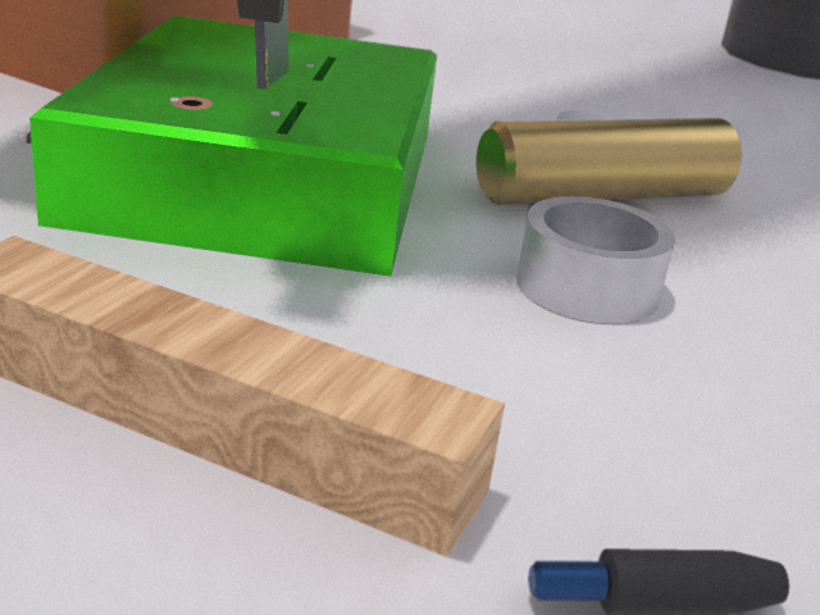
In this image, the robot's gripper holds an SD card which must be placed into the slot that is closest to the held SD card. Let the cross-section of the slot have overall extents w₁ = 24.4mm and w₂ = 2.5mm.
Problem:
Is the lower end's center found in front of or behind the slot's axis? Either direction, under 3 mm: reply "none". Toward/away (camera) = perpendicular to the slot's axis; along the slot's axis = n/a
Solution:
none
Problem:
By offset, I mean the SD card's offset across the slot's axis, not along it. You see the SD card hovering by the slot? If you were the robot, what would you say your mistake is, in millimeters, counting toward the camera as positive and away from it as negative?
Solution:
-1.6 mm
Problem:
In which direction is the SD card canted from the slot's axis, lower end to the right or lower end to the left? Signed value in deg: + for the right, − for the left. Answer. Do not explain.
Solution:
4
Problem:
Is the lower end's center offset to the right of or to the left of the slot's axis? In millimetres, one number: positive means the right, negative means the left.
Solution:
-4.7
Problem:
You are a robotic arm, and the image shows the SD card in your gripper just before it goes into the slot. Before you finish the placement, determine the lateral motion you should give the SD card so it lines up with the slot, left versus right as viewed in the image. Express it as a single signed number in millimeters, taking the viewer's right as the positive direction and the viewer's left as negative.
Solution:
+4.7 mm
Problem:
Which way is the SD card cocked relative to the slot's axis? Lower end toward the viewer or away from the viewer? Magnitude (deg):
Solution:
7° toward
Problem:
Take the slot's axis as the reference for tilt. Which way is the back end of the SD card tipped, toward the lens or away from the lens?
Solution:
Away from the lens
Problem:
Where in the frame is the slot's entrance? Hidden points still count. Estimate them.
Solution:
[292, 117]
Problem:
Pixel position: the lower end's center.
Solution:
[273, 79]
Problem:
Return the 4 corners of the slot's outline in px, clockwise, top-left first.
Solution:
[297, 101], [307, 102], [287, 134], [275, 132]
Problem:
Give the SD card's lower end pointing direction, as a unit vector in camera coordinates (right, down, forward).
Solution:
[-0.02, 0.93, 0.38]
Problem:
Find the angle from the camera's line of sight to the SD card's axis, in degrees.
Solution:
81
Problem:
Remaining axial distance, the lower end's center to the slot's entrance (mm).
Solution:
7.9 mm
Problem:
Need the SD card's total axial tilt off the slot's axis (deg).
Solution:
8
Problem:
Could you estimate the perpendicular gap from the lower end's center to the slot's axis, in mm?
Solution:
5.0
